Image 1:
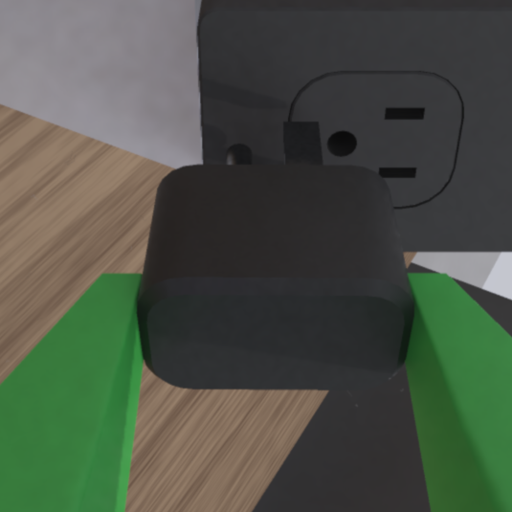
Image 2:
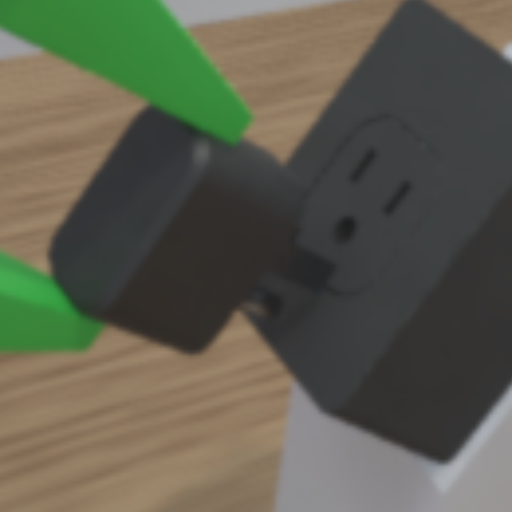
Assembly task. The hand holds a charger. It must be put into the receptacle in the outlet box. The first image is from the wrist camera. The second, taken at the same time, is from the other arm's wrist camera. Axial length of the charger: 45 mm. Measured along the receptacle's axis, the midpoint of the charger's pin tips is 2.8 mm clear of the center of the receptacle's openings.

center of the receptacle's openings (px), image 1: (373, 143)
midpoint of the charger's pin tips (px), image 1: (271, 152)
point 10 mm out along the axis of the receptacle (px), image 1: (381, 172)
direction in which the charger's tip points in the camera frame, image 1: [0.01, -0.62, 0.79]
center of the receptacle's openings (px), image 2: (363, 204)
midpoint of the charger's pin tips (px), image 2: (292, 281)
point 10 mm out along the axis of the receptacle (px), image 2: (327, 184)
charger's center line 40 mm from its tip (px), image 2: (140, 212)
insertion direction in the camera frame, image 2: [0.72, 0.39, 0.57]
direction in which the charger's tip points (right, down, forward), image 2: [0.69, 0.35, 0.63]
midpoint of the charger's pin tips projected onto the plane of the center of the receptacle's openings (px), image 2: (303, 287)
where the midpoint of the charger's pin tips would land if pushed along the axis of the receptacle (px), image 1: (271, 144)
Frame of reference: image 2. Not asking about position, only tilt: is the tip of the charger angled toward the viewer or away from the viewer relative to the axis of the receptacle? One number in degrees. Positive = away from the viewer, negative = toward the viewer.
5
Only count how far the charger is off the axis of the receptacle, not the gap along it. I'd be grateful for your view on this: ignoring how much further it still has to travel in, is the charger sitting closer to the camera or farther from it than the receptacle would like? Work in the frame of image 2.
farther
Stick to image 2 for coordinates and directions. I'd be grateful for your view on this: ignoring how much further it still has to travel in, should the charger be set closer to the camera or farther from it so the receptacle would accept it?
closer
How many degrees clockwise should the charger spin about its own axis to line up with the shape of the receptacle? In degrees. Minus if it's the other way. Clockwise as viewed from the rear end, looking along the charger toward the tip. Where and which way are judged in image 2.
0
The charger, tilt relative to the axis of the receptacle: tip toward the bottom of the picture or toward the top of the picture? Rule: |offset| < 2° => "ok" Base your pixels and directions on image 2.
ok
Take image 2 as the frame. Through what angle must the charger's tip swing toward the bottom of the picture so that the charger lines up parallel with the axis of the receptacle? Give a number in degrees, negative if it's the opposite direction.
2
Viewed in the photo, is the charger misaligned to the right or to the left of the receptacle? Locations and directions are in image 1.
Left
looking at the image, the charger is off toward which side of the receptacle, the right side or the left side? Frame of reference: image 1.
the left side
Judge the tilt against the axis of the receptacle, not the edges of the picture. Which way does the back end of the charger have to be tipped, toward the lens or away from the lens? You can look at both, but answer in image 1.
Toward the lens
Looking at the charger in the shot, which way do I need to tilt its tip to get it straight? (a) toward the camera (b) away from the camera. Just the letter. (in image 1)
b
